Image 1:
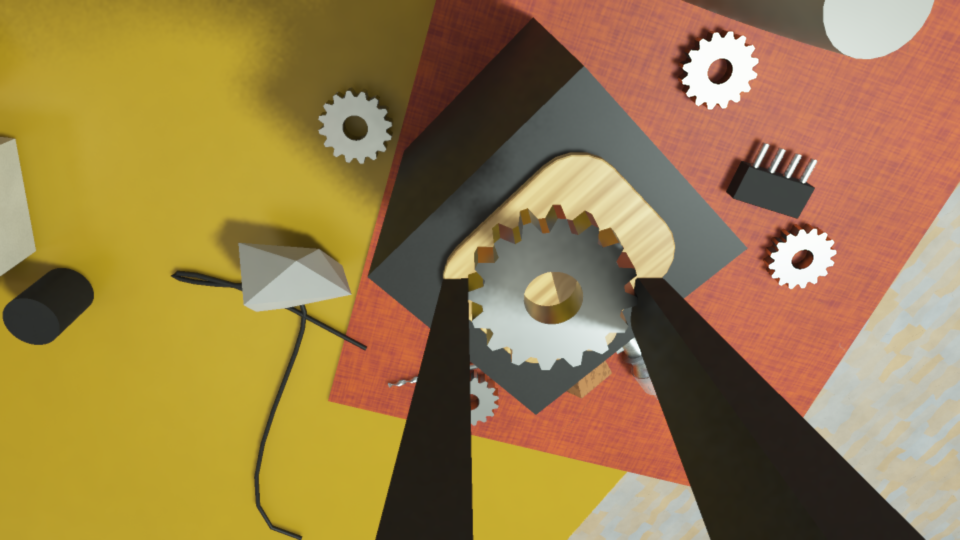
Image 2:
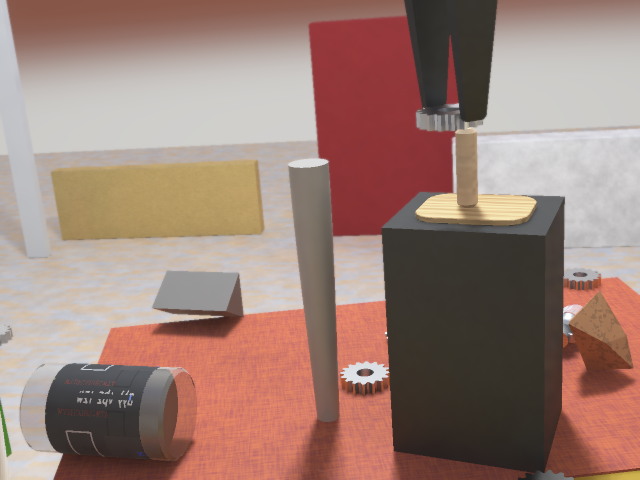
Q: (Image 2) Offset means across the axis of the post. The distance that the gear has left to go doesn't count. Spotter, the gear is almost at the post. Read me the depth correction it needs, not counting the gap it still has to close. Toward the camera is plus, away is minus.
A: -17.2 mm
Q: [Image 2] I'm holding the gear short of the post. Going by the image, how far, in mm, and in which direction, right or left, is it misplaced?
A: 7.5 mm, left
